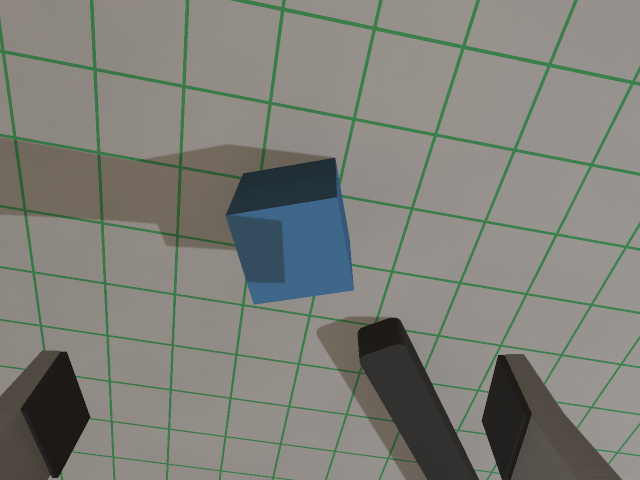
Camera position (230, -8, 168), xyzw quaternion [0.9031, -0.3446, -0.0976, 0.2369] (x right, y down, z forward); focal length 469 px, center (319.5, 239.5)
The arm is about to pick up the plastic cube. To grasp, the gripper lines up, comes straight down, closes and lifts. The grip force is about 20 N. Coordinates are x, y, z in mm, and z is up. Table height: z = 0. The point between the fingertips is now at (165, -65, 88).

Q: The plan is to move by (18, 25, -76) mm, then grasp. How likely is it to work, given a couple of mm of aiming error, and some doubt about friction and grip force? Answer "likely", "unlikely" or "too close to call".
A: too close to call

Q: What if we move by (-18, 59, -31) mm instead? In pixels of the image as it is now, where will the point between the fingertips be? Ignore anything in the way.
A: (87, 210)

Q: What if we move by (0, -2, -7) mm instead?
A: (292, 370)

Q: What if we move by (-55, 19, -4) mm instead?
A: (92, 432)

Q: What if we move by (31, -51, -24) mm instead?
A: (481, 367)

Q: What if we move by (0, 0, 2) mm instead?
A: (282, 392)

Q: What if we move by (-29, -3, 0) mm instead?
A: (211, 443)

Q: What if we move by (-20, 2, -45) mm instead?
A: (246, 310)

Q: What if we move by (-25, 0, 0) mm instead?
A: (213, 432)
